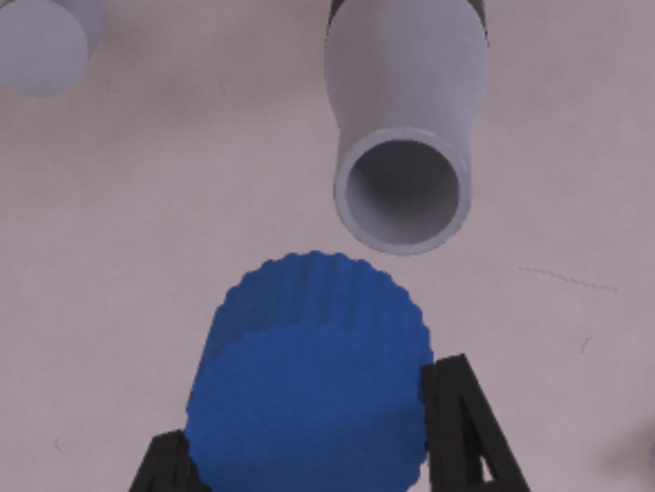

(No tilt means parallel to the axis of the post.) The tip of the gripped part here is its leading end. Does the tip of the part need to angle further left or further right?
Further left
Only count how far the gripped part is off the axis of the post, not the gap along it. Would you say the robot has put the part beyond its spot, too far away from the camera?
Yes
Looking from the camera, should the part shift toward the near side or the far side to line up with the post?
Near side
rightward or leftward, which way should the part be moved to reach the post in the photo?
rightward
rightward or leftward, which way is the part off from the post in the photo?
leftward
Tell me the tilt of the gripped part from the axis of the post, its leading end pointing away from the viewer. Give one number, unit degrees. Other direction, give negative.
-1
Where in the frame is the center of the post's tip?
[402, 192]
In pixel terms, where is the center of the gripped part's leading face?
[320, 354]
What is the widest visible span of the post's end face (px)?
139 px
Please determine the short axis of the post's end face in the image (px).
129 px
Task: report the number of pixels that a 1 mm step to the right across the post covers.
8.7
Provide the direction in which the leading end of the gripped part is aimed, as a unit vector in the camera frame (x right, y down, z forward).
[0.09, -0.32, 0.94]
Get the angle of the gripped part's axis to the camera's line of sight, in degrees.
28°
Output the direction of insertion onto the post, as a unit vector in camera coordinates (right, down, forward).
[0.05, -0.32, 0.95]
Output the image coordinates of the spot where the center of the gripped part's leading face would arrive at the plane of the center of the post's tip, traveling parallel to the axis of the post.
[336, 205]
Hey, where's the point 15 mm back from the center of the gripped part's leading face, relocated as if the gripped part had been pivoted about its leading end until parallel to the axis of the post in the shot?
[311, 431]
